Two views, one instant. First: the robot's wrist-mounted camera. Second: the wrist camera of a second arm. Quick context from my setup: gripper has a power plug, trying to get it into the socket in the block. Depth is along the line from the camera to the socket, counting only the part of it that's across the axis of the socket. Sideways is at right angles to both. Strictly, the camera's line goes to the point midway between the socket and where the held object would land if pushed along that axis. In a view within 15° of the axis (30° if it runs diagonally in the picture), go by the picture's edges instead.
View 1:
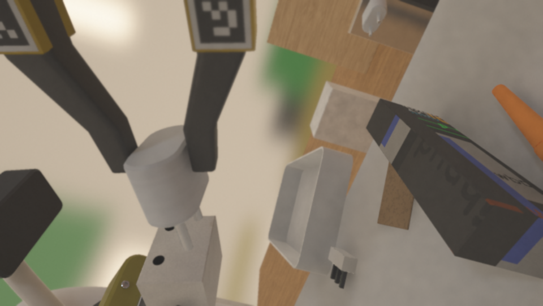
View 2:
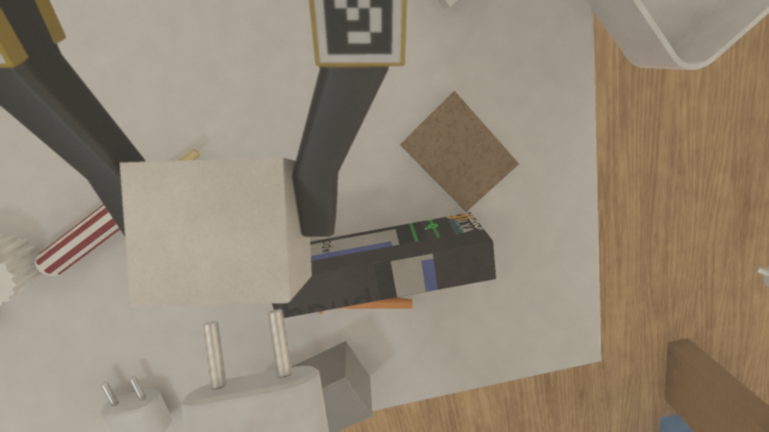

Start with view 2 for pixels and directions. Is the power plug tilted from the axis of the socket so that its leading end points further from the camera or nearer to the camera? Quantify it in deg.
further, 11 deg
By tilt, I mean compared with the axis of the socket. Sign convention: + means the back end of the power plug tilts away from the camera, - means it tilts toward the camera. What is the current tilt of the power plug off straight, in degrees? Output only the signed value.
-11
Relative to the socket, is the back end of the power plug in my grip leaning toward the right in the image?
Yes
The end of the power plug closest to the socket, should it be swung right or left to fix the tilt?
It should be swung right.
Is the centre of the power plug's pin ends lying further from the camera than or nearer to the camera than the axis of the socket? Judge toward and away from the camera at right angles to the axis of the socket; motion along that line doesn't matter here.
further
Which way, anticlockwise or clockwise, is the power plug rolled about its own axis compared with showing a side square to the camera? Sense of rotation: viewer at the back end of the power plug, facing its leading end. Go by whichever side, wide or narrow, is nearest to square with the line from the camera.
anticlockwise
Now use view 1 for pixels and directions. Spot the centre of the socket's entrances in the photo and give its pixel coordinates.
[164, 242]
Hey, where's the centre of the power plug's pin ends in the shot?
[194, 232]
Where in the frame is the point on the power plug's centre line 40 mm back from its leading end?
[165, 153]
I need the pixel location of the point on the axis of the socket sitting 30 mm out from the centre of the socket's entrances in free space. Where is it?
[149, 195]
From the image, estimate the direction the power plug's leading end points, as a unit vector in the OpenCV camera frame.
[0.17, 0.88, 0.44]
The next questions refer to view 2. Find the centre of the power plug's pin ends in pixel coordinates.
[242, 316]
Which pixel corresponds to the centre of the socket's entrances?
[227, 298]
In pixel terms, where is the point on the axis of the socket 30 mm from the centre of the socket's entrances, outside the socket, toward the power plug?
[234, 414]
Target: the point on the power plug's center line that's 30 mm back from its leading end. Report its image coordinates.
[257, 423]
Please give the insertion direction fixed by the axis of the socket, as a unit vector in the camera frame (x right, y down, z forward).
[-0.03, -1.00, -0.07]
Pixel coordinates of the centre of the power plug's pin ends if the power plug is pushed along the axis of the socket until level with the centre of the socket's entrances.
[240, 284]
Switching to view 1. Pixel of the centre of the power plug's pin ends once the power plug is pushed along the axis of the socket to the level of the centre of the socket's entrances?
[197, 246]
